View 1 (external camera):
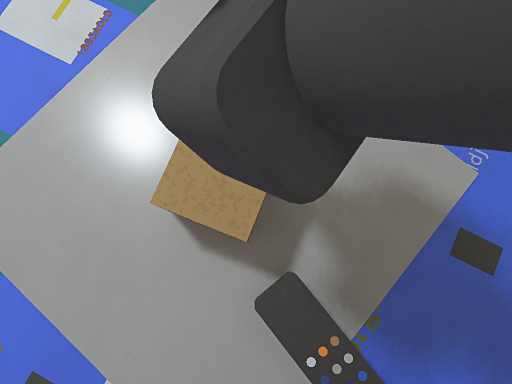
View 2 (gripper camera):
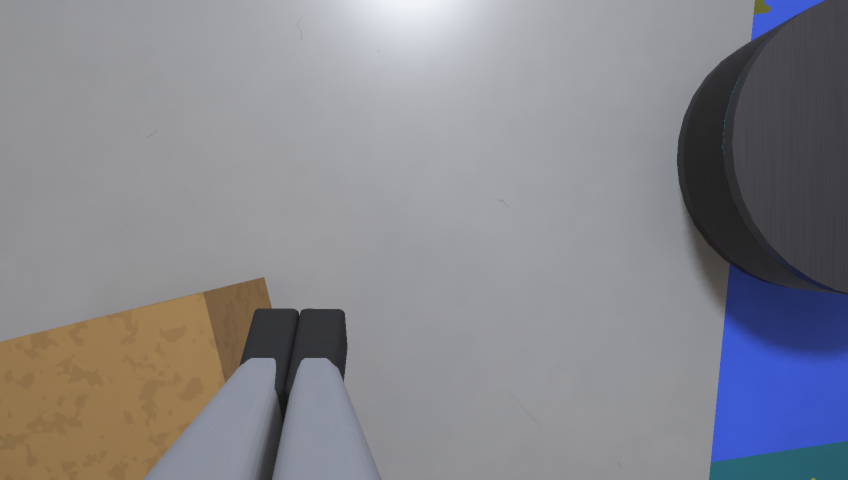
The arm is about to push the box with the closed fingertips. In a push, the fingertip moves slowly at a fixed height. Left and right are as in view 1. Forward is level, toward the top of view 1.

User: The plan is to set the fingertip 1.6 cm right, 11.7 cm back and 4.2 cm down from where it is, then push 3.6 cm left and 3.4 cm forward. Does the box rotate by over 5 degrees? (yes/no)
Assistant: yes
